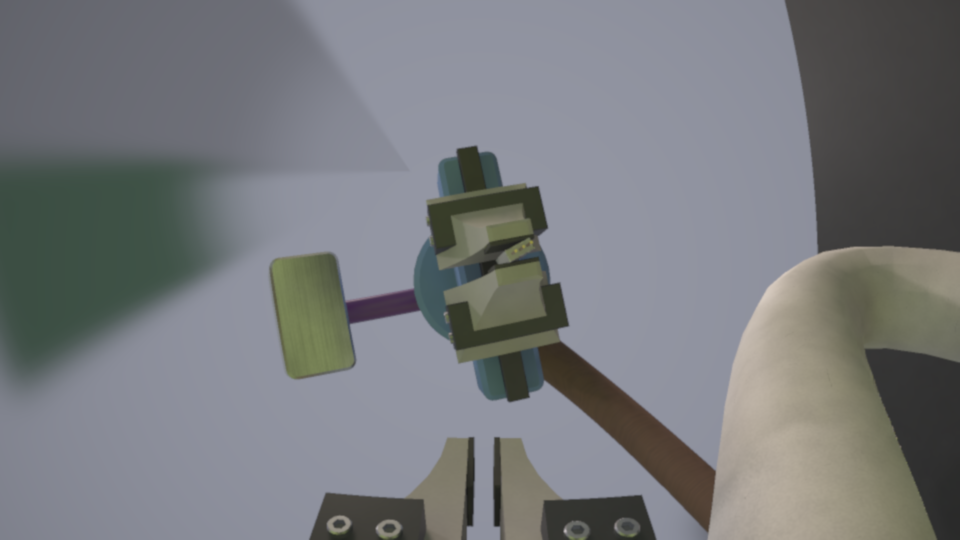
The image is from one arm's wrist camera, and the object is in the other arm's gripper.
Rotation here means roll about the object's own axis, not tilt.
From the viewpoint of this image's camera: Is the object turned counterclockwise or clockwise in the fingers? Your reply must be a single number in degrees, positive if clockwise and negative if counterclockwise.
-18
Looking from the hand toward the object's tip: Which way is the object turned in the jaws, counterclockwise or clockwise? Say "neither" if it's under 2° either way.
clockwise
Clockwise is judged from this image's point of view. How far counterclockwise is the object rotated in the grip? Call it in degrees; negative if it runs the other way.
+18
